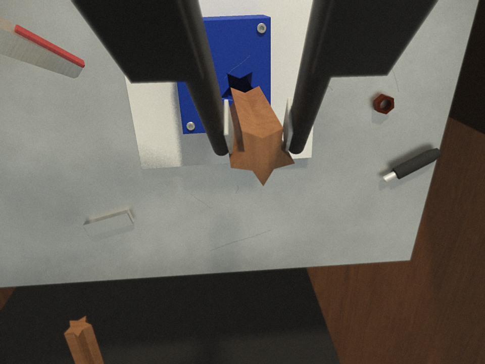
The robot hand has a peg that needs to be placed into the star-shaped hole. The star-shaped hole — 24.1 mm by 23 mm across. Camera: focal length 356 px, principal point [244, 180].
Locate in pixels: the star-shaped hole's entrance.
[240, 90]
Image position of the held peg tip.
[245, 105]
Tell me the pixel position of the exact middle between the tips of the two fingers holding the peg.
[258, 141]
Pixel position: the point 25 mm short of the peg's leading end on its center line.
[250, 120]
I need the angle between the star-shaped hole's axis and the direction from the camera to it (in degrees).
14°
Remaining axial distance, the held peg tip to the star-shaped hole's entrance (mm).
Hard to tell from nearly end-on: probably 19 to 42 mm. A look from the side would settle it.
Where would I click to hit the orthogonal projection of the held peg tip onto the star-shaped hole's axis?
[245, 105]
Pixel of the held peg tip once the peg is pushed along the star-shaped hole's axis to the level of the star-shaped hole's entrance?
[240, 90]
